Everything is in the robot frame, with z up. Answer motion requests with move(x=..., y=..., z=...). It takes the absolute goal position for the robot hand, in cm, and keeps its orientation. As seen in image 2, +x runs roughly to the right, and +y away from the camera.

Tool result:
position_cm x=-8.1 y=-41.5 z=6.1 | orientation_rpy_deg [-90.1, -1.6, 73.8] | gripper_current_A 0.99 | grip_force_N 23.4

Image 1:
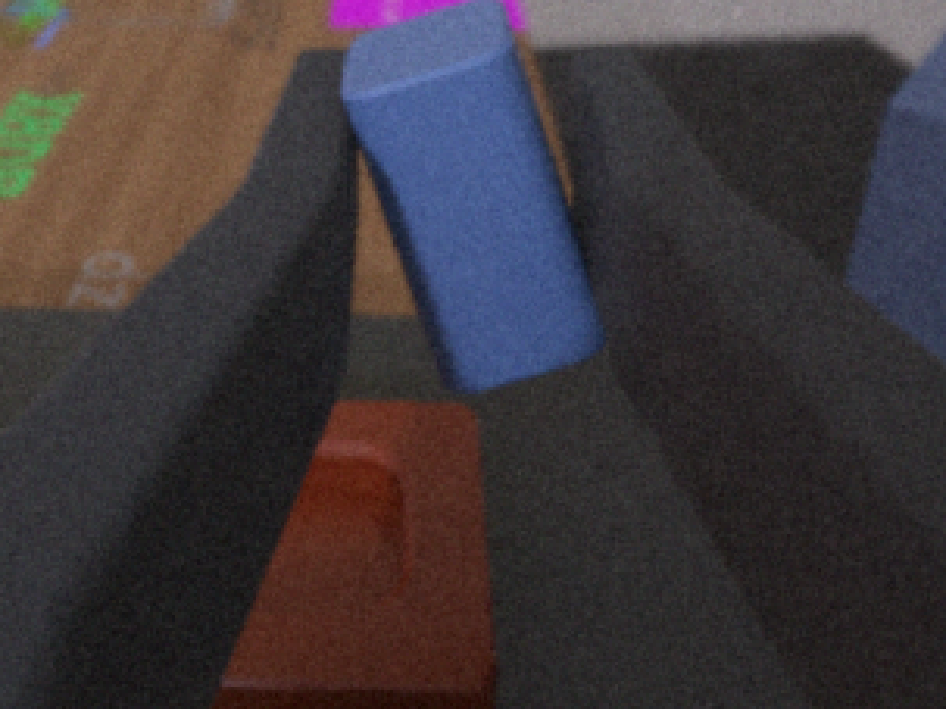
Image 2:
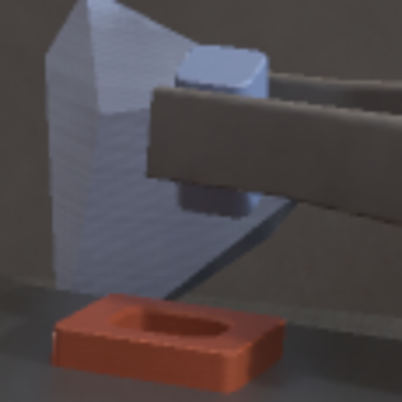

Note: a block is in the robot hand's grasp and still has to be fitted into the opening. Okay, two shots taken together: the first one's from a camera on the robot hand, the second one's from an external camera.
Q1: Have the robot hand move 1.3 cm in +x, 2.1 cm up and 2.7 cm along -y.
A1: move(x=-6.8, y=-44.2, z=8.2)
